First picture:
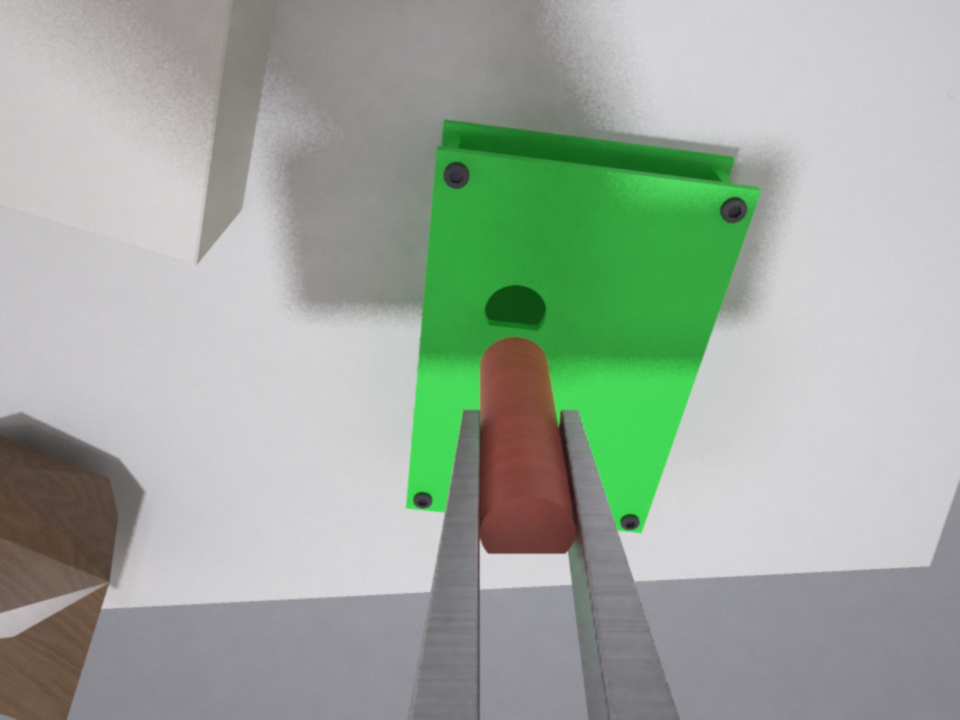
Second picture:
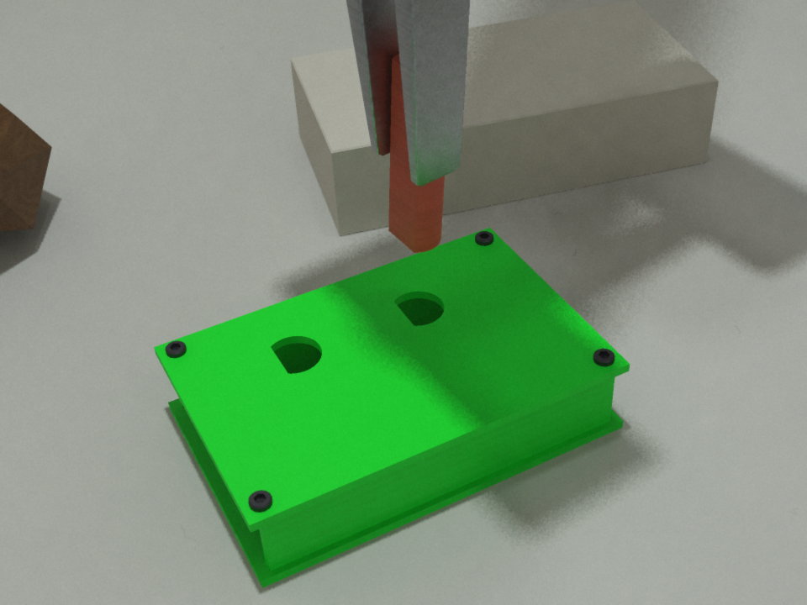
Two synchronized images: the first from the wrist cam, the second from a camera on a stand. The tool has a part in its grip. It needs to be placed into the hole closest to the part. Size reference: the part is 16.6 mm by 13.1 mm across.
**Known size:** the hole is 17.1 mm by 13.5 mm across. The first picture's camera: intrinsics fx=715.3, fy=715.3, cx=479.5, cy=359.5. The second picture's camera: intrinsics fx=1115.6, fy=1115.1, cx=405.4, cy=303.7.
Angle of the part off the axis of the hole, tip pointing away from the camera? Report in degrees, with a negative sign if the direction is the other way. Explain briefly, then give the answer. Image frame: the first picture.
Tip at (513, 367)
50 mm back along its center line: (525, 504)
If it were straight, that would be at (517, 518)
The difference has a component of 12.8 px toward the camera
At about 3.91 px/mm, that's 12.8 / 3.91 = 3.3 mm
Its tail end leans asin(3.3 / 50) = 4° that way, so its tip points away from the camera
So: 4
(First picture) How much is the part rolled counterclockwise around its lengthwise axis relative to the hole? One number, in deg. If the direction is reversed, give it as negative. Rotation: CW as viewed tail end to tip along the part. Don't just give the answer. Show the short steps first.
Across its tip, its midline runs from (479, 367) to (547, 367)
Matched to the hole, that would run from (480, 363) to (547, 370)
So it's rolled about 7° counterclockwise
So: 7
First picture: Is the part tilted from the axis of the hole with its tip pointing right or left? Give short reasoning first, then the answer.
Tip at (513, 367)
50 mm back along its center line: (525, 504)
If it were straight, that would be at (517, 518)
The difference has a component of 8.2 px right
At about 5.45 px/mm, that's 8.2 / 5.45 = 1.5 mm
Its tail end leans asin(1.5 / 50) = 2° that way, so its tip points left
So: Left
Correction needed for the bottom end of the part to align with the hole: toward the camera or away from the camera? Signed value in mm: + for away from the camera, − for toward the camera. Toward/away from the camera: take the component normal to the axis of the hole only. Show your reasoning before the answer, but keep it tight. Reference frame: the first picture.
The first picture: tip at (513, 367), hole at (515, 312)
The second picture: tip at (413, 236), hole at (417, 308)
Let g be the gap along the axis, d the offset away from the first picture's camera, and s the offset to the right in the first picture
s ≈ -0.8 mm
In the first picture it looks 13.2 mm out along the axis: 0.49 g + 0.87 d = 13.2
In the second picture it looks 21.8 mm out along the axis: 0.76 g - 0.38 d - 0.52 s = 21.8
Solving: g = 27.9 mm, d = -0.5 mm
So: 0.5
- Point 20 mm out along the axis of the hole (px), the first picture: (516, 351)
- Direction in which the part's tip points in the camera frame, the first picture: [0.00, -0.49, 0.87]
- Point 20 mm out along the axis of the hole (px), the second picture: (415, 258)
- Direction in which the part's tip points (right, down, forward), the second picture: [-0.03, 0.78, 0.63]
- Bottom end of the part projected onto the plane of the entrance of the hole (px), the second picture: (417, 306)
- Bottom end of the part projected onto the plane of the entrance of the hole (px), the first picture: (512, 311)
